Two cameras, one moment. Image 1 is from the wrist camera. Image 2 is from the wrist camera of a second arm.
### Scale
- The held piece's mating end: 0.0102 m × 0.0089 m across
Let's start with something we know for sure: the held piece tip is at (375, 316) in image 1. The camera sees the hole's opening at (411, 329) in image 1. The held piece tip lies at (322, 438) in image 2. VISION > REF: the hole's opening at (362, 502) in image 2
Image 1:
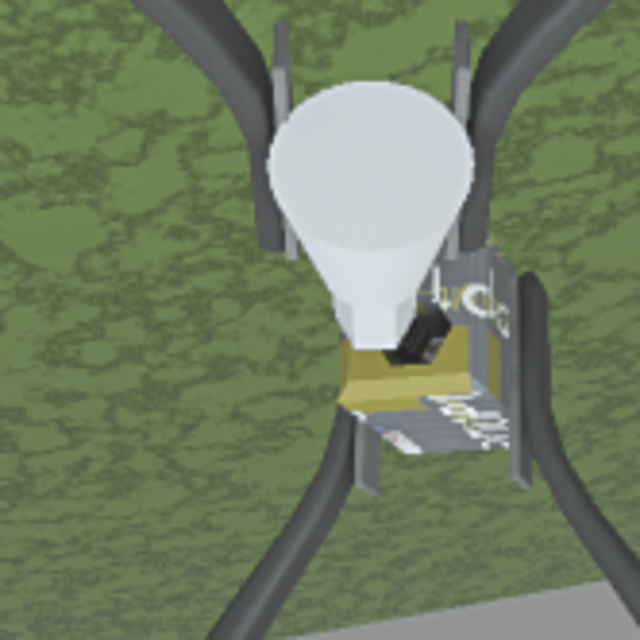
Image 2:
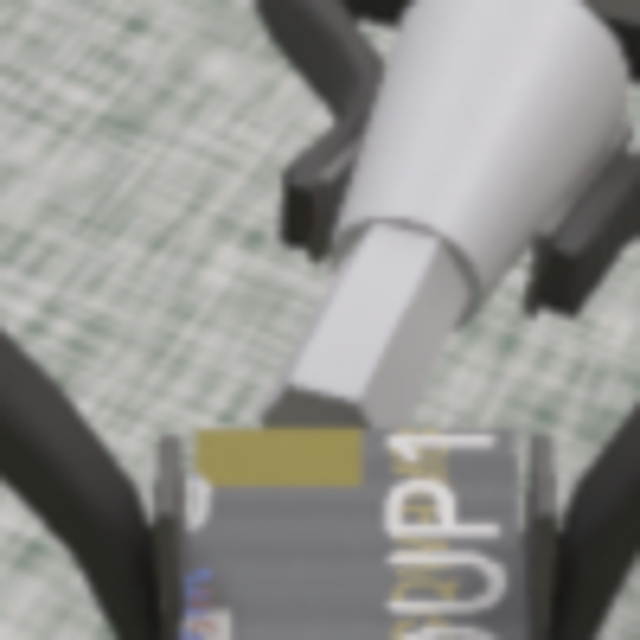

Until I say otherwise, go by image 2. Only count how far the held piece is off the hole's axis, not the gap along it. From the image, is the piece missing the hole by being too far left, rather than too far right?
Yes

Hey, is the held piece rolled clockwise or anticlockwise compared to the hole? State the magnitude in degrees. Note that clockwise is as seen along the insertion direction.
2° anticlockwise

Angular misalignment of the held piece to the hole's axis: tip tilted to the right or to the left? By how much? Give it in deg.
19° left
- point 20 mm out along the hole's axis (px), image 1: (359, 276)
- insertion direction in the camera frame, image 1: [0.33, 0.34, 0.88]
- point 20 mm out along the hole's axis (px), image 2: (361, 315)
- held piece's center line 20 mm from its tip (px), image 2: (411, 267)
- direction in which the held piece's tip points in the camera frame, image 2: [-0.32, 0.73, -0.60]
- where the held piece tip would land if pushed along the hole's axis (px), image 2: (321, 500)
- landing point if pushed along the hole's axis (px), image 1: (391, 331)

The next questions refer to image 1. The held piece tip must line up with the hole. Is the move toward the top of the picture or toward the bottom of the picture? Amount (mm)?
0.1 mm up

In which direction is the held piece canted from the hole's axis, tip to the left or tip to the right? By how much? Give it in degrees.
19° left

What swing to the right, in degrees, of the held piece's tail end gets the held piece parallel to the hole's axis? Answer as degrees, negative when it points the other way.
-19
